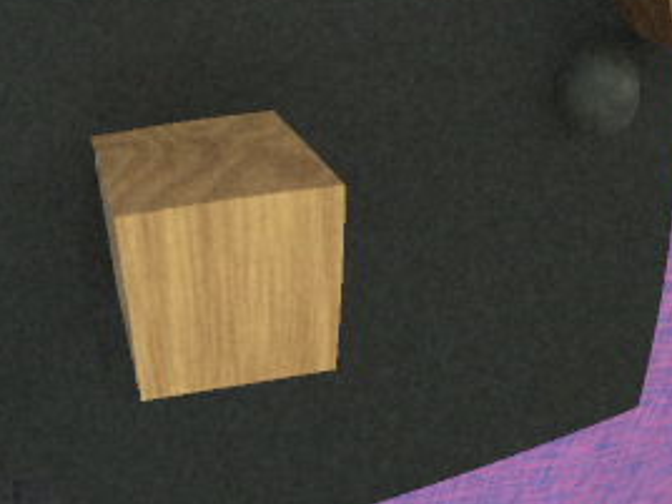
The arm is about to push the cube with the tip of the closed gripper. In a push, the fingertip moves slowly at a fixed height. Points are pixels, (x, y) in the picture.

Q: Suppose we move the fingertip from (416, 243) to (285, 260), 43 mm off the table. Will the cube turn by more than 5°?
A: No
